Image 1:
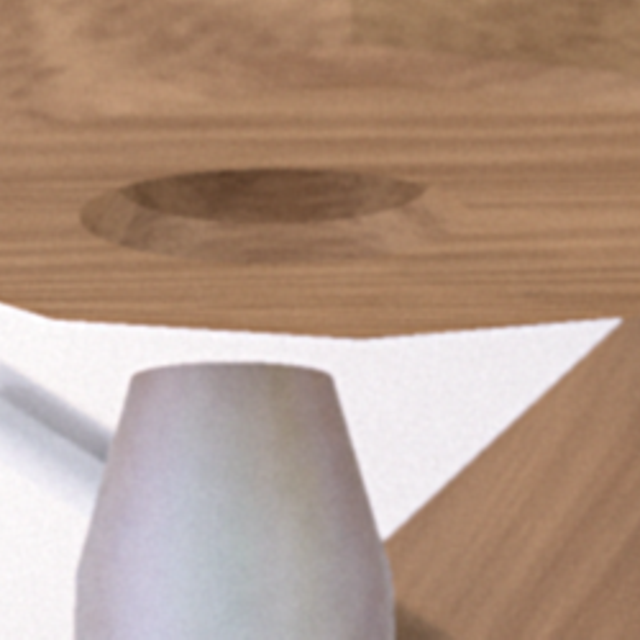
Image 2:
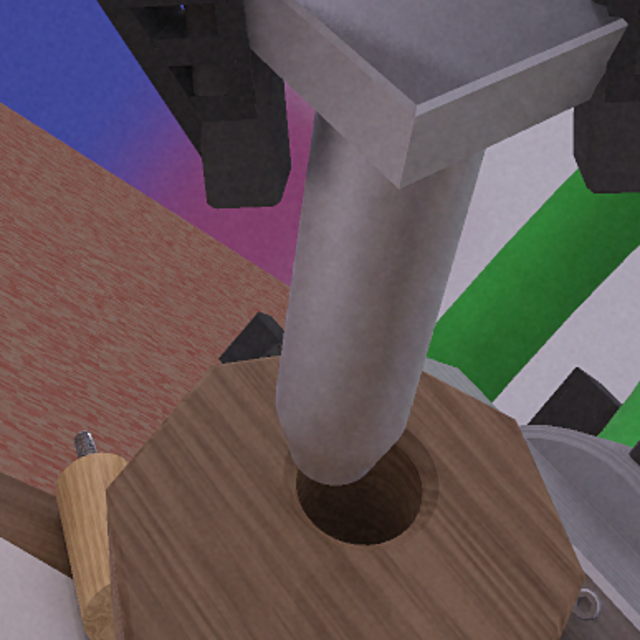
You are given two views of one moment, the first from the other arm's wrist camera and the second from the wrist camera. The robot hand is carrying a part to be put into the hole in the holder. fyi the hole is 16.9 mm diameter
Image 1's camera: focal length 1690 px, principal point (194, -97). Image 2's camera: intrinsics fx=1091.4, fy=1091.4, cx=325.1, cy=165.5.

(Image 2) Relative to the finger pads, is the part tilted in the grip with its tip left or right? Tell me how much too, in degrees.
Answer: Left, 12 deg
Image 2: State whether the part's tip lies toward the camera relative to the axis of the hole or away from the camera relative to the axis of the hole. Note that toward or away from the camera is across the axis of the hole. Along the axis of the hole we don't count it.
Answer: Toward
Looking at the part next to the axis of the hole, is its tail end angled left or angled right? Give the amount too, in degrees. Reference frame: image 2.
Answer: 0 deg
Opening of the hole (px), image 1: (272, 220)
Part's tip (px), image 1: (231, 378)
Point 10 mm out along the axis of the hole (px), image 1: (275, 415)
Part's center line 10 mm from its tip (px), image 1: (232, 579)
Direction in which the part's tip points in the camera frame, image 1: [0.00, -0.91, 0.42]
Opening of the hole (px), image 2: (361, 478)
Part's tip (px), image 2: (332, 446)
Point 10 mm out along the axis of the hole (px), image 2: (371, 435)
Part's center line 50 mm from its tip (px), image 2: (394, 155)
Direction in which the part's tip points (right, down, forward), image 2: [-0.11, 0.73, 0.68]
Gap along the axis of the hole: 8 mm
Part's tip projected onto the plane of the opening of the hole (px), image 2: (326, 478)
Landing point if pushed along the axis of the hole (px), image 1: (231, 238)
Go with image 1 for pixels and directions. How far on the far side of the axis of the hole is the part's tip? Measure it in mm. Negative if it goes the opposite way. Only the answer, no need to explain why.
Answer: +4
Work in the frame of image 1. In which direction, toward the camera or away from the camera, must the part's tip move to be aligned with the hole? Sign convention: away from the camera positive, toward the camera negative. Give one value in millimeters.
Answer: -4
